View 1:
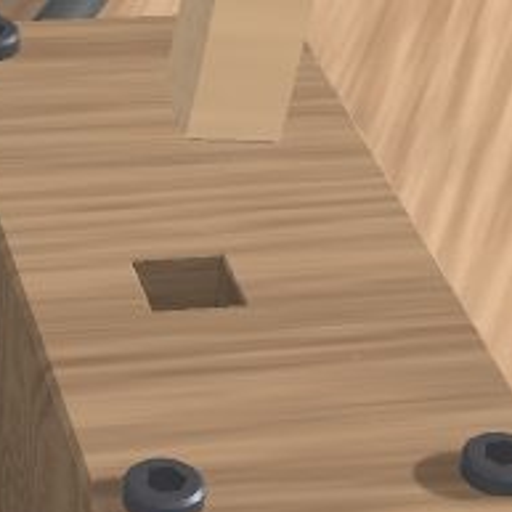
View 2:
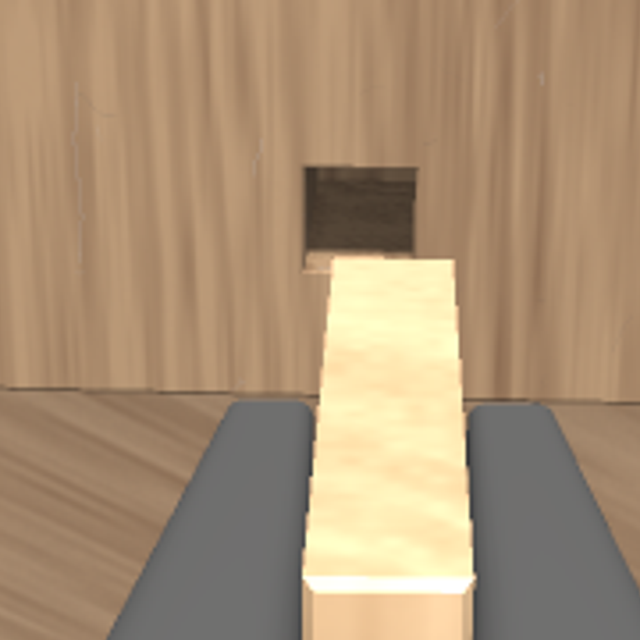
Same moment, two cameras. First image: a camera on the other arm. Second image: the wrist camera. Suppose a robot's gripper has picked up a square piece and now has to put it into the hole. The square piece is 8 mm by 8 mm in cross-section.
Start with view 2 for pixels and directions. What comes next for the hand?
Swing the square piece's rear end 6° further from the camera, pivoting on its tip. Move the square piece 2.8 mm to the left and 0.5 mm further from the camera. Then slide it straight in.
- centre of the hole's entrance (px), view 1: (187, 281)
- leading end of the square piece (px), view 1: (219, 120)
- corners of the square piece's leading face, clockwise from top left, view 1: (168, 97), (248, 100), (270, 143), (189, 140)
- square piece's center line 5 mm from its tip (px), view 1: (231, 65)
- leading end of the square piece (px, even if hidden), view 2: (392, 312)
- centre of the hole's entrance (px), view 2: (359, 221)
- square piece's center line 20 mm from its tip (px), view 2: (390, 420)
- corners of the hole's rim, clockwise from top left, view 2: (304, 168), (415, 170), (413, 273), (304, 270)
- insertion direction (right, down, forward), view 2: [0.01, -0.44, 0.90]
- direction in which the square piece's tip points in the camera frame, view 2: [-0.01, -0.35, 0.94]
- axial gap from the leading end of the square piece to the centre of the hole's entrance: 17.3 mm
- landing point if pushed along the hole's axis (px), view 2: (398, 218)
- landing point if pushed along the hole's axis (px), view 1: (199, 299)
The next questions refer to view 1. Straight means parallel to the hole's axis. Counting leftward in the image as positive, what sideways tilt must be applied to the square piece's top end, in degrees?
6°
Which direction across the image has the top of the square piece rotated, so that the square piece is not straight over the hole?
Right
